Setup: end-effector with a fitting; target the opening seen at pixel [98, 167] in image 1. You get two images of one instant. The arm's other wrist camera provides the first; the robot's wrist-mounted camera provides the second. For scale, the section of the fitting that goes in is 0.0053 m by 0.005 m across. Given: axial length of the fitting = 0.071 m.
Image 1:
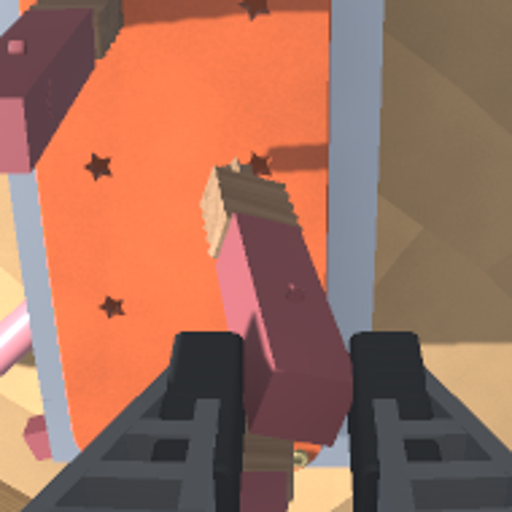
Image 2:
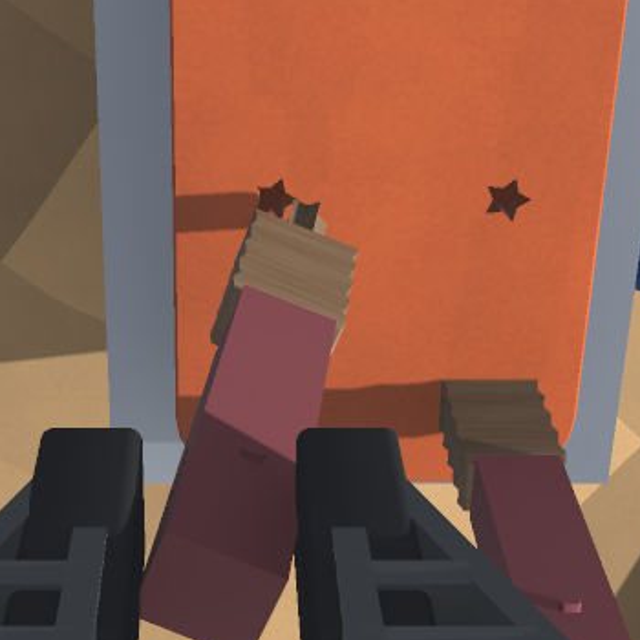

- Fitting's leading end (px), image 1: (235, 169)
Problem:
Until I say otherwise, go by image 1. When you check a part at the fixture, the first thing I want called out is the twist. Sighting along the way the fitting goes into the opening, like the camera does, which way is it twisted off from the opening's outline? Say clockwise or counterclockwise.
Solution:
clockwise
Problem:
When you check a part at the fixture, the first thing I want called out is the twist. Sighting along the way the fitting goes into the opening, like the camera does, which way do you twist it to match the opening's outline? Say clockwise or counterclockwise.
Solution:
counterclockwise
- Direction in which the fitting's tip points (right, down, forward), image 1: [-0.17, -0.40, 0.90]
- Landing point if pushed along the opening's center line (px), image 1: (236, 162)
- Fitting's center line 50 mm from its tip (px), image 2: (247, 444)
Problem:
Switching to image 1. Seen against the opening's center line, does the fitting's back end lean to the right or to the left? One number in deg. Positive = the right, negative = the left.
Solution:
9
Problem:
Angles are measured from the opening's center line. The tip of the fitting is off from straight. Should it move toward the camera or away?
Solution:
toward
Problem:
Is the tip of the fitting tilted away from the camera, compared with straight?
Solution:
Yes
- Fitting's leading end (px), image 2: (306, 215)
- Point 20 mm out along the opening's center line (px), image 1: (77, 215)
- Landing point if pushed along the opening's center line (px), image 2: (305, 205)
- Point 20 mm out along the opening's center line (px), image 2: (539, 271)
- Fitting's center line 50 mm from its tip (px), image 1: (276, 314)
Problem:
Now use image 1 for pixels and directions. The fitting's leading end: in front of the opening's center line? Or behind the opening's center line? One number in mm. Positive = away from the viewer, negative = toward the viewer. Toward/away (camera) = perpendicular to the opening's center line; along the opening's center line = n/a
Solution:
-8.8
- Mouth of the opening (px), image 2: (506, 200)
